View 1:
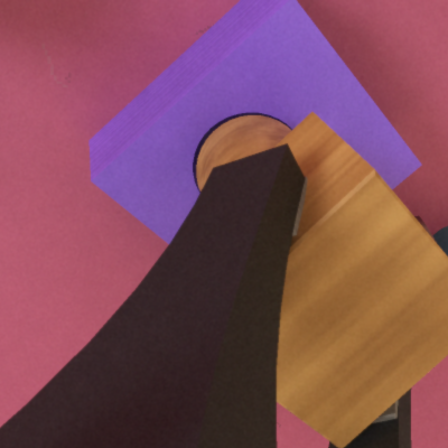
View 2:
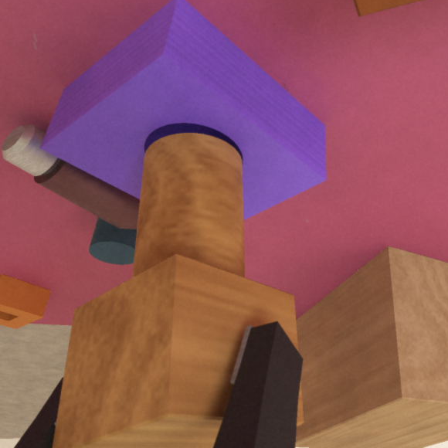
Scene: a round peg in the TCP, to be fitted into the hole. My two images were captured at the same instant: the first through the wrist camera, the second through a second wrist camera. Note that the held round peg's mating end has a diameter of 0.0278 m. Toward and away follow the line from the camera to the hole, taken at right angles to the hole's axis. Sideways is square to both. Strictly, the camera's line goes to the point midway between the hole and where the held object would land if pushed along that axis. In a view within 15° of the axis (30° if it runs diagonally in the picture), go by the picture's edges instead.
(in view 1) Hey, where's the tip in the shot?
(253, 171)

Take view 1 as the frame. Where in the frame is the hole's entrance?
(251, 168)

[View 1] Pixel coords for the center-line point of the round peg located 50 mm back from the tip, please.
(310, 256)

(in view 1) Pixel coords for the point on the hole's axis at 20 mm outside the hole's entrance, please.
(267, 204)

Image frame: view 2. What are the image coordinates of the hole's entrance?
(194, 156)

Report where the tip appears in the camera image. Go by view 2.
(194, 163)

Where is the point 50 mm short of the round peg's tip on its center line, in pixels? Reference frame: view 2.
(188, 322)

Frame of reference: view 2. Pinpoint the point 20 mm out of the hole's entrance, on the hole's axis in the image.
(185, 210)

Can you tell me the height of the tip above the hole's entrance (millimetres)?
2.8 mm

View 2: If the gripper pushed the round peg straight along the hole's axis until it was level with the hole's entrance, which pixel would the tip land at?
(195, 156)

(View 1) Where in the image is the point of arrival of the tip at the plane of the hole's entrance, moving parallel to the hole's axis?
(251, 167)

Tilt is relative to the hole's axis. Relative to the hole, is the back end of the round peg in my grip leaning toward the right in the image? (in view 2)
Yes

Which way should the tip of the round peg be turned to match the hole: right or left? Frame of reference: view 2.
Right

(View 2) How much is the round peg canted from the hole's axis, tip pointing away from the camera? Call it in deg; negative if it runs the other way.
-1

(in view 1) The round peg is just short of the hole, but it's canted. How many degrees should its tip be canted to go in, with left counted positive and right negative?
-4°

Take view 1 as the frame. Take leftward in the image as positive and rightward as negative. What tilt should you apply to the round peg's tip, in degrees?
-4°
